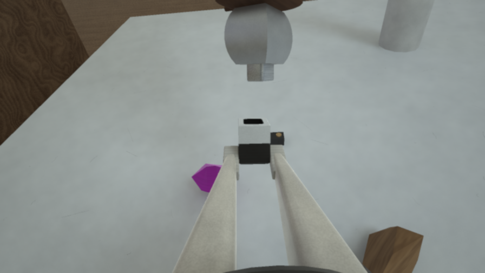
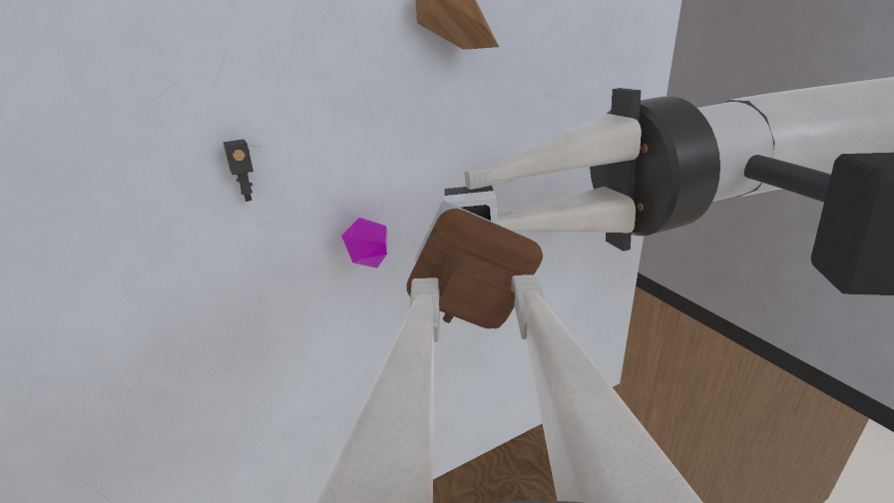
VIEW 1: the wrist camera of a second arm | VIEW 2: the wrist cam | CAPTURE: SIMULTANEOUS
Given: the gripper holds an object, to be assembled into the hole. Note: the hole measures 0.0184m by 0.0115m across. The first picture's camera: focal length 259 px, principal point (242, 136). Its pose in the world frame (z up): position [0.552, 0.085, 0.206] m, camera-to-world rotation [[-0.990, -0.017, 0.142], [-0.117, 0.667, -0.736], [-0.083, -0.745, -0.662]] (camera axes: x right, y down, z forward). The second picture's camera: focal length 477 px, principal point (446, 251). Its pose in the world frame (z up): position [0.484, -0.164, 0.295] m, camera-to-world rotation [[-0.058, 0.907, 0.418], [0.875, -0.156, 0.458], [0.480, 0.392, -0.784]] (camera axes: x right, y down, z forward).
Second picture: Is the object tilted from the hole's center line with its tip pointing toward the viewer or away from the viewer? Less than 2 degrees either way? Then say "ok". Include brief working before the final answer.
If it were straight, the object would be seen about 22° from end-on
It's seen about 22° from end-on
Its tail end leans 22 - 22 = 0°
Answer: ok
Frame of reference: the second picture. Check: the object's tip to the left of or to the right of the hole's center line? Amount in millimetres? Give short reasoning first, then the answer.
Tip at (467, 226), hole at (471, 217)
Gap along the axis ≈ 24.3 mm
Pushed straight in, it lands at (464, 208)
Its miss has a component of 5.7 px to the left
Scale that way ≈ 2.0 px/mm
Offset = 5.7 / 2.0 = 2.8 mm
Answer: 2.8 mm left
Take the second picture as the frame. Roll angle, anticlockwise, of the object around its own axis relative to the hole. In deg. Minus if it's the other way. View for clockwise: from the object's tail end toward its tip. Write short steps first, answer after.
Across its tip, its midline runs from (450, 219) to (484, 234)
Matched to the hole, that would run from (448, 228) to (486, 224)
So it's rolled about 31° clockwise
Answer: -31
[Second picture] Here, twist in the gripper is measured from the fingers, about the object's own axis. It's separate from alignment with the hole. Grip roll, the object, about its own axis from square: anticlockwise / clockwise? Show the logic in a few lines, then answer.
Across its tip, its midline runs from (450, 219) to (484, 234)
Square in the fingers, that would run from (448, 227) to (486, 226)
So it's rolled about 27° clockwise
Answer: clockwise
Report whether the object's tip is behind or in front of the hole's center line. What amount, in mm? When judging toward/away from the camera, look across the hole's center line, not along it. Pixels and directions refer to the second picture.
5.3 mm in front
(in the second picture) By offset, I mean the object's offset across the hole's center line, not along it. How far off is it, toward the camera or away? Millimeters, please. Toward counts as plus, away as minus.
+5.3 mm
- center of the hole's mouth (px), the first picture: (253, 121)
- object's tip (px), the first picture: (260, 80)
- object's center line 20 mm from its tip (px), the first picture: (260, 46)
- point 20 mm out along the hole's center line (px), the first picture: (252, 88)
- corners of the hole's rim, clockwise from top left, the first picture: (243, 118), (261, 118), (263, 123), (244, 124)
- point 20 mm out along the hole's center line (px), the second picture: (474, 232)
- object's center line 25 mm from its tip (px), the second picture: (470, 250)
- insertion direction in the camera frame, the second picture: [-0.01, -0.42, 0.91]
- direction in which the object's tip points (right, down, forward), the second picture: [-0.01, -0.42, 0.91]
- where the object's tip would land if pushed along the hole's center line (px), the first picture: (260, 120)
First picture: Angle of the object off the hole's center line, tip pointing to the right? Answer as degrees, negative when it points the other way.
0
